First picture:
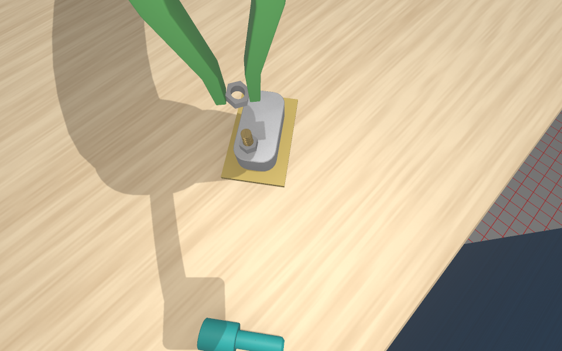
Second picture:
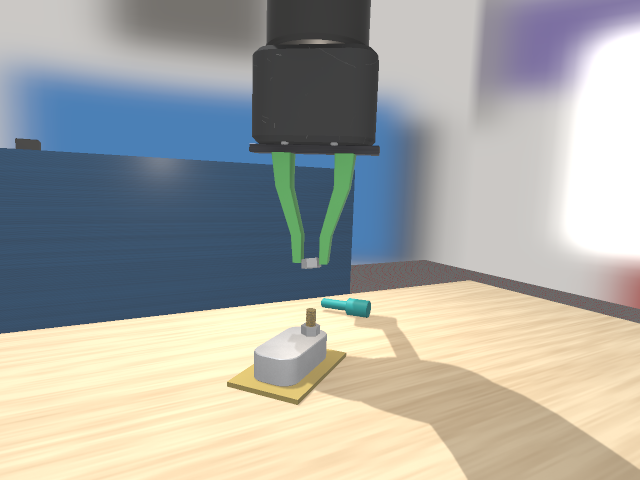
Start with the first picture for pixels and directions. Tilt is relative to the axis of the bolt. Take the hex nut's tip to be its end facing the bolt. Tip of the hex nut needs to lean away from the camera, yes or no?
No
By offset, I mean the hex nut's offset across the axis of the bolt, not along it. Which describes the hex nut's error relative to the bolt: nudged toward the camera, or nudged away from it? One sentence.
It's nudged away from the camera.
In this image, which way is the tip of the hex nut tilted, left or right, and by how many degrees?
Left, 7 degrees
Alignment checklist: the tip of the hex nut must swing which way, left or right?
right
